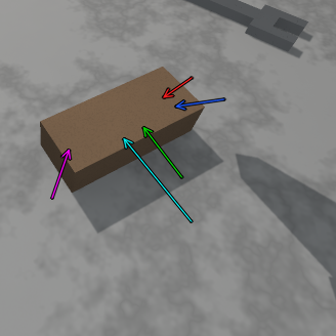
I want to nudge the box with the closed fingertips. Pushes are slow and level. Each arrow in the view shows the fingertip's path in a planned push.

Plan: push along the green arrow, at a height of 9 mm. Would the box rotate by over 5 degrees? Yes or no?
Yes

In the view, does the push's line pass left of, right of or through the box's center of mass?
Right of it

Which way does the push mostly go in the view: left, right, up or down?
up

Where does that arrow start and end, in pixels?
From (181, 177) to (143, 127)
